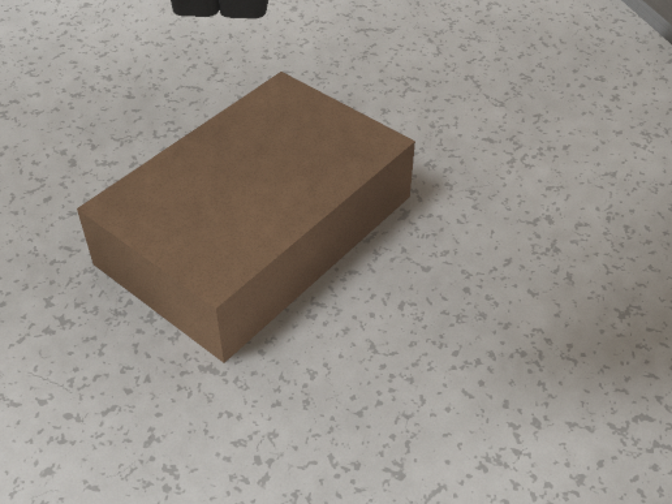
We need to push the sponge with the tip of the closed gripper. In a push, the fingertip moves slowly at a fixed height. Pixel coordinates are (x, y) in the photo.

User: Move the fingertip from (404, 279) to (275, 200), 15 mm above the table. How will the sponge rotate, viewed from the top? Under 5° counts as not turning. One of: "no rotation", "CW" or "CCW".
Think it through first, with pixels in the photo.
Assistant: In the photo, it goes mostly left.
The center of mass is at (255, 202).
The push's line passes above the center of mass.
Pushing left, above the center of mass, turns it counterclockwise.
Answer: CCW
